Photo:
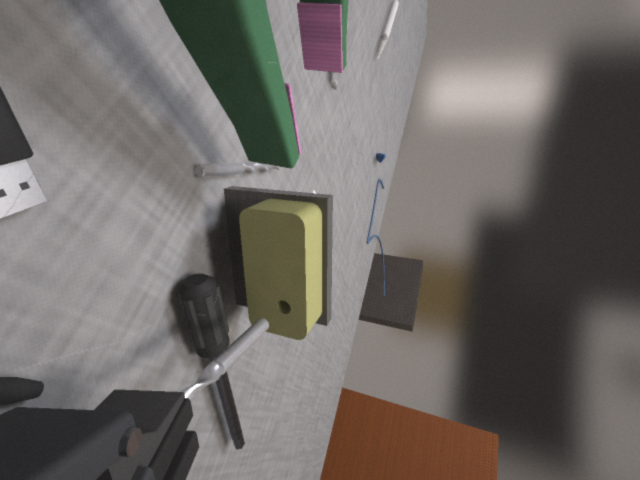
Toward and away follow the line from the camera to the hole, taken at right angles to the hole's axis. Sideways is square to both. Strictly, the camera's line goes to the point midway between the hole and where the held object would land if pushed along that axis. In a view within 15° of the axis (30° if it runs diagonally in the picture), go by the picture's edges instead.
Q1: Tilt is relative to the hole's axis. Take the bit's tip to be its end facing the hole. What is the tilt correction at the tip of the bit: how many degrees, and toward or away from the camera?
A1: 3° toward the camera
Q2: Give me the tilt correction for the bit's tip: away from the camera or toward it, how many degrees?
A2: Toward the camera, 3°
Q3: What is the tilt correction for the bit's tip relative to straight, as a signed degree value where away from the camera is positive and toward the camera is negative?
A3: -3°
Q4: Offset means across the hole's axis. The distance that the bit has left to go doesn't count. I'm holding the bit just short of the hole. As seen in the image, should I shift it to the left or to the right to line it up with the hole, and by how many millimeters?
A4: To the right, 2 mm
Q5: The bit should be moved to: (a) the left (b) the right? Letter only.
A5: b
